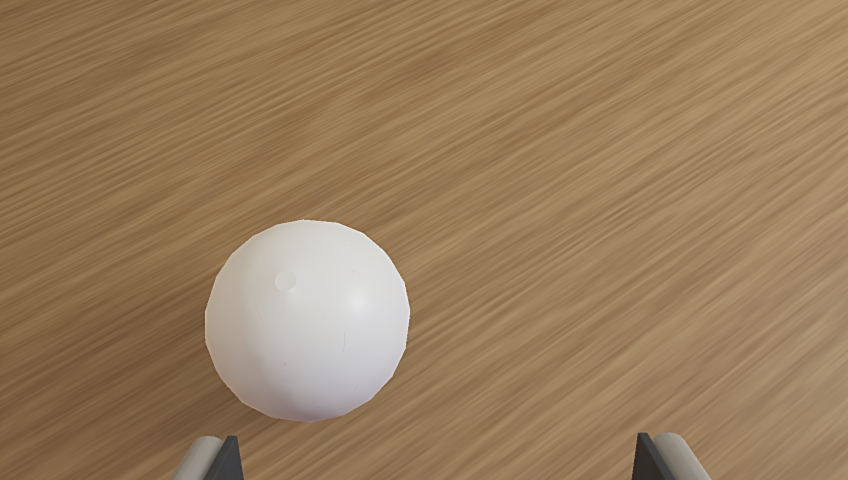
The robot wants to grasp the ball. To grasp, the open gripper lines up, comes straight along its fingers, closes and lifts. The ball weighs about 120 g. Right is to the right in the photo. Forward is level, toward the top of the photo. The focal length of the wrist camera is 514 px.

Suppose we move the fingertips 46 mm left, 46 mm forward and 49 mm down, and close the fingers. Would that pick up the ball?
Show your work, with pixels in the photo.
Open fingertips: (181, 333) and (429, 330)
Their height above the table: 45 mm
Way in: clear.
The fingers overlap it by 25 mm from their tips.
Width at the pads: 68 mm
Once gripped, the pads press on it about 15° from head-on.
Weight: about 120 g
Center of mass: (311, 318)
The pads can hold that.
Answer: Yes

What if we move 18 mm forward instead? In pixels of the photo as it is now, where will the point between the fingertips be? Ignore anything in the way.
(437, 384)

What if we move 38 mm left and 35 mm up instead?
(208, 454)

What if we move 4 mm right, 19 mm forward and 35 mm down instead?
(447, 404)

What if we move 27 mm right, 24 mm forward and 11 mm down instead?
(536, 369)
